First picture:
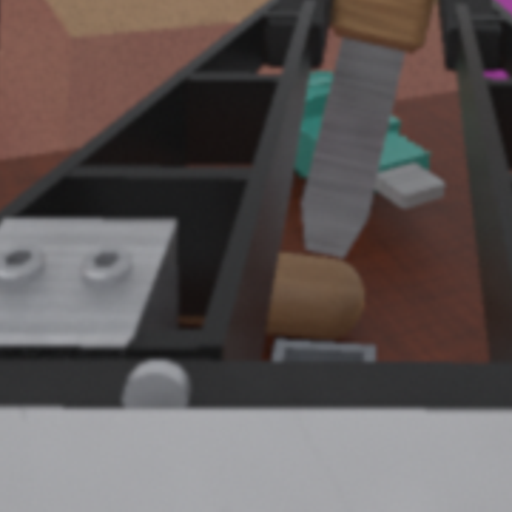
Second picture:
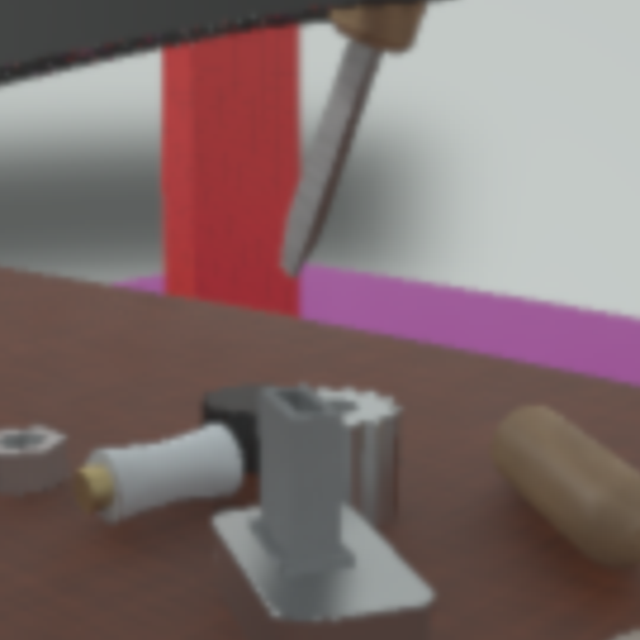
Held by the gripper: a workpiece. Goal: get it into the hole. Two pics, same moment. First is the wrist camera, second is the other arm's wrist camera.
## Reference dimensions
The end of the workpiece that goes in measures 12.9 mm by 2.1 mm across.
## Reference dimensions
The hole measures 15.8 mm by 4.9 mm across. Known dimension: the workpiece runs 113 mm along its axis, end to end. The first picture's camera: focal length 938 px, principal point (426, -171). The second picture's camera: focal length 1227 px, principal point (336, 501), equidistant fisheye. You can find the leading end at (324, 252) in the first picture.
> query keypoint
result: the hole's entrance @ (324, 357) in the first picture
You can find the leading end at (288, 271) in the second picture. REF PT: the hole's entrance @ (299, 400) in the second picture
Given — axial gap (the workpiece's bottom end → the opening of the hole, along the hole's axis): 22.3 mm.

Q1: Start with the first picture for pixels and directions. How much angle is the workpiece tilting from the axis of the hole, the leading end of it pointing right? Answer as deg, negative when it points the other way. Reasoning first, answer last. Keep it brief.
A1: Leading end at (324, 252)
30 mm back along its center line: (361, 94)
If it were straight, that would be at (337, 101)
The difference has a component of 24.5 px right
At about 5.17 px/mm, that's 24.5 / 5.17 = 4.7 mm
Its back end leans asin(4.7 / 30) = 9° that way, so its leading end points left
=> -9
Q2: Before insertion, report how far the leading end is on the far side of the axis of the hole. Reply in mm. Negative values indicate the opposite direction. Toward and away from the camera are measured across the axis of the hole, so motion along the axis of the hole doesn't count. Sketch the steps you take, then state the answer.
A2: The first picture: leading end at (324, 252), hole at (324, 357)
The second picture: leading end at (288, 271), hole at (299, 400)
Let g be the gap along the axis, d the offset away from the first picture's camera, and s the offset to the right in the first picture
s ≈ -1.6 mm
In the first picture it looks 17.5 mm out along the axis: 0.82 g + 0.57 d = 17.5
In the second picture it looks -1.8 mm across the axis (right is positive): 0.95 d + 0.31 s = -1.8
Solving: g = 22.3 mm, d = -1.4 mm
=> -1.4
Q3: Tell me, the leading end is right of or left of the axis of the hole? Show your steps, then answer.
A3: Leading end at (324, 252), hole at (324, 357)
Gap along the axis ≈ 22.3 mm
Pushed straight in, it lands at (315, 361)
Its miss has a component of 8.1 px left
Scale that way ≈ 5.15 px/mm
Offset = 8.1 / 5.15 = 1.6 mm
=> Left
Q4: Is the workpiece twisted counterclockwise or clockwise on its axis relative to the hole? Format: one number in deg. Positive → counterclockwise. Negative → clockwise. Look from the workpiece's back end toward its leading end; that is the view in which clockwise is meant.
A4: -1
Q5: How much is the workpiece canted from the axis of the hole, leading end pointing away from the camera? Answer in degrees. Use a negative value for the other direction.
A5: -16
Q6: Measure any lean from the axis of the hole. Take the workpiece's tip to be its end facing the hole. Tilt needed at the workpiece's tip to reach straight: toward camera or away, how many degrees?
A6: Away, 16°
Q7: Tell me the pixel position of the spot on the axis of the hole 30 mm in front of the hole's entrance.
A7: (336, 211)
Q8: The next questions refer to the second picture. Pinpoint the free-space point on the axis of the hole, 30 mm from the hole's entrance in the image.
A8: (299, 226)
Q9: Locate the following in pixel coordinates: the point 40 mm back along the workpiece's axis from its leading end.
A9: (366, 44)
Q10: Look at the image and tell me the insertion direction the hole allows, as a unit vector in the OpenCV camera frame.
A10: [-0.01, 0.94, 0.34]
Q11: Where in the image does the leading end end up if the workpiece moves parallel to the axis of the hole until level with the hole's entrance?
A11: (289, 399)
